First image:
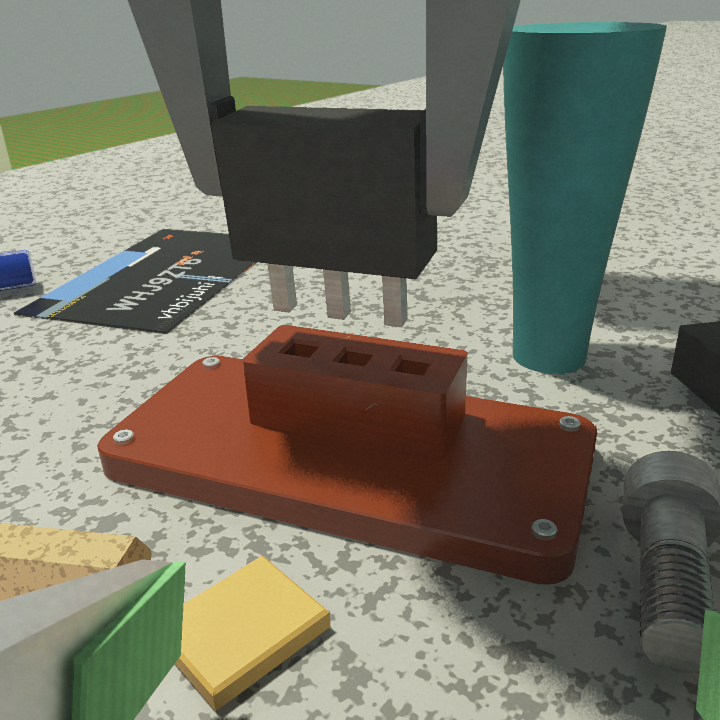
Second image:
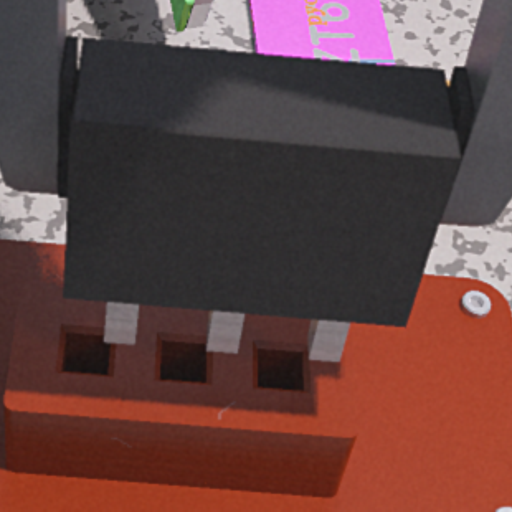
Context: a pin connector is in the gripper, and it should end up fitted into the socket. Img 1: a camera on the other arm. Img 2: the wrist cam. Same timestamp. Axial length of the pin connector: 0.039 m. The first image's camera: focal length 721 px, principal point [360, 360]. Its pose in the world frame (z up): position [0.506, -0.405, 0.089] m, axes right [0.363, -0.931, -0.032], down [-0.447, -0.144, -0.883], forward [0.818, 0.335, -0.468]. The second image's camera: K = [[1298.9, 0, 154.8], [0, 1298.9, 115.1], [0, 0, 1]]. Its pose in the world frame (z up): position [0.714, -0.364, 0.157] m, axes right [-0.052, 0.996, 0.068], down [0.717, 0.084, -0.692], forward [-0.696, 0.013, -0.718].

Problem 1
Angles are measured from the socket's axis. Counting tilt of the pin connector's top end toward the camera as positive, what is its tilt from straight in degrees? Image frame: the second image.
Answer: -4°
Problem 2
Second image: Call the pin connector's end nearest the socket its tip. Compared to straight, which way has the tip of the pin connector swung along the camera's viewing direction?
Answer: Toward the camera
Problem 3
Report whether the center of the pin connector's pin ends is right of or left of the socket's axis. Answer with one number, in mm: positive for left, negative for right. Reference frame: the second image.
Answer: -4
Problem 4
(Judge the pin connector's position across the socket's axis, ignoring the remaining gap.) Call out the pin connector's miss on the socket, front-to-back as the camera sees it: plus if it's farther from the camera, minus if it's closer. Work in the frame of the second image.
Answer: -2 mm
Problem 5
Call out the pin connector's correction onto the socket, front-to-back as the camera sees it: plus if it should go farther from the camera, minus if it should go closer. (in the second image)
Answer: +2 mm
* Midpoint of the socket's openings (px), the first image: [354, 356]
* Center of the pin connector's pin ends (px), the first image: [339, 314]
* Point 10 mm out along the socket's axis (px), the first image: [353, 310]
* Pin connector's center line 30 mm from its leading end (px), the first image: [326, 166]
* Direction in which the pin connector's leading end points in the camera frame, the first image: [0.06, 0.85, 0.52]
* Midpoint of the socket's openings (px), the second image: [184, 358]
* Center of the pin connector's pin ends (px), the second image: [222, 339]
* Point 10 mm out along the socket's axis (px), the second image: [191, 310]
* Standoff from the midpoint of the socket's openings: 8 mm
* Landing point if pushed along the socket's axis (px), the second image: [215, 375]
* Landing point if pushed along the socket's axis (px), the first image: [340, 348]
